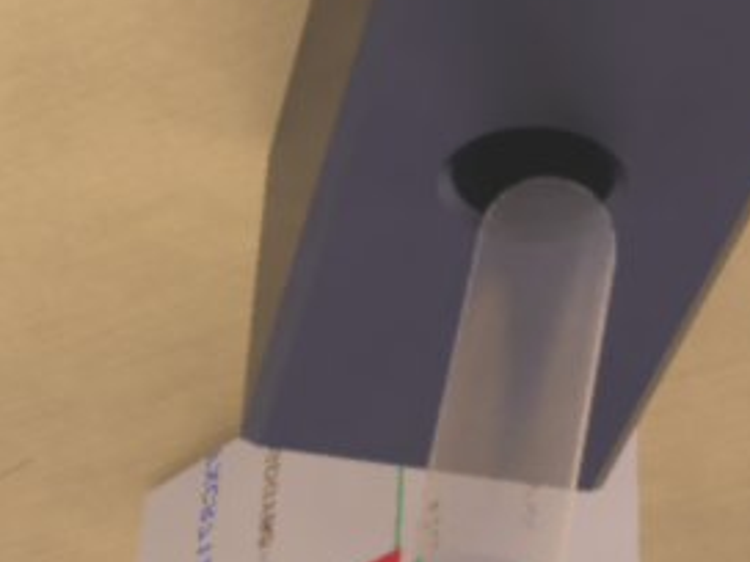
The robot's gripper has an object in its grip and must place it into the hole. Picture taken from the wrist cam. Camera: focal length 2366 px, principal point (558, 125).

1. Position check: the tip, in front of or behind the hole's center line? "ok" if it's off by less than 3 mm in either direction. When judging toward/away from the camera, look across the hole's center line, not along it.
ok
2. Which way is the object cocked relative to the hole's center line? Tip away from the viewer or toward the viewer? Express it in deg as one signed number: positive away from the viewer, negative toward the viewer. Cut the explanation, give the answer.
-1
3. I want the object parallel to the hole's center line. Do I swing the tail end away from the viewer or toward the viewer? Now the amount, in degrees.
1° toward
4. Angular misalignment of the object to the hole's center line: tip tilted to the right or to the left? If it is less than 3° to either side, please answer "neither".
Right
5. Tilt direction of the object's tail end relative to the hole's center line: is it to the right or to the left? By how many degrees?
9° left
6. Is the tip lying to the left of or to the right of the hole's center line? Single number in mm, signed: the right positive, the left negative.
1.6
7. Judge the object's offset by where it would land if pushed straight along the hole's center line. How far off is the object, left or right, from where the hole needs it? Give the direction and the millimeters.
1.6 mm right
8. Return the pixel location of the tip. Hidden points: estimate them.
(557, 192)
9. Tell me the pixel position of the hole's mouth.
(533, 186)
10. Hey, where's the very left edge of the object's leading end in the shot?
(527, 188)
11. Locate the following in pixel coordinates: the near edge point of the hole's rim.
(533, 134)
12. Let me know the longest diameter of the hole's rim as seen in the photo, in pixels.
165
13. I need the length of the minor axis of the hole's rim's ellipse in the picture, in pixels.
100
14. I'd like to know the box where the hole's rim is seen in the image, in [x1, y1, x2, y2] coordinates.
[450, 135, 615, 234]
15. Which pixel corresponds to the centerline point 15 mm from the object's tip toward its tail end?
(519, 387)
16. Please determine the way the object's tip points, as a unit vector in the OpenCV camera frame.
[0.15, -0.78, 0.61]
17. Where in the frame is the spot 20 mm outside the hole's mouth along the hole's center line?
(529, 453)
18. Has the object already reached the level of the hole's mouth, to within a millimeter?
Yes
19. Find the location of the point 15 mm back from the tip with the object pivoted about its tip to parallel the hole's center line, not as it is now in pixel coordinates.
(556, 388)
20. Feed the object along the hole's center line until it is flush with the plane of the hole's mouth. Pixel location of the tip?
(557, 188)
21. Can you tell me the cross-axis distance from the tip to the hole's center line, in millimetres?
1.6
